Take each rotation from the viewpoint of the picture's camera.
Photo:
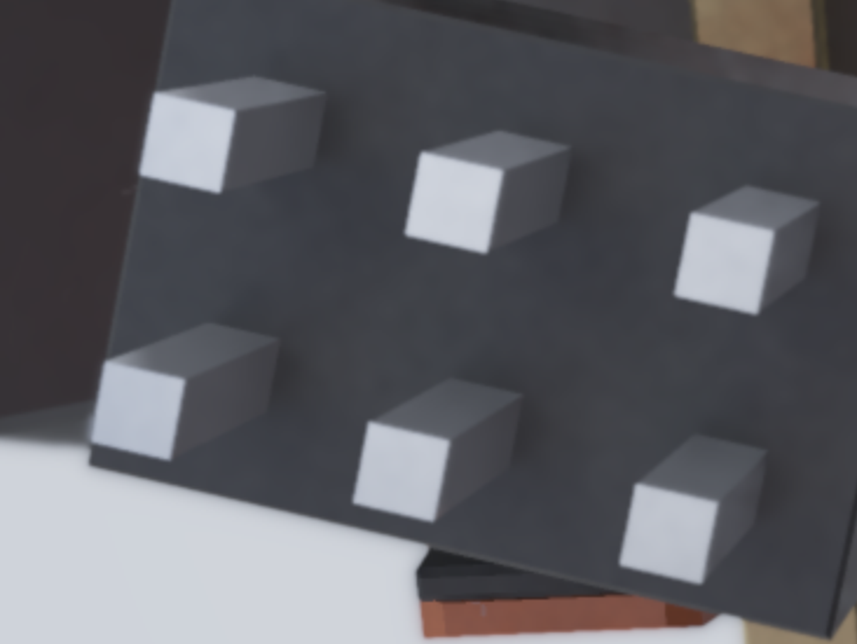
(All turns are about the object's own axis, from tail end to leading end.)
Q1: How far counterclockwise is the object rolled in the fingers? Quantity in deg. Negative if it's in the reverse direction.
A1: -15
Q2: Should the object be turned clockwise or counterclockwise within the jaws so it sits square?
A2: counterclockwise
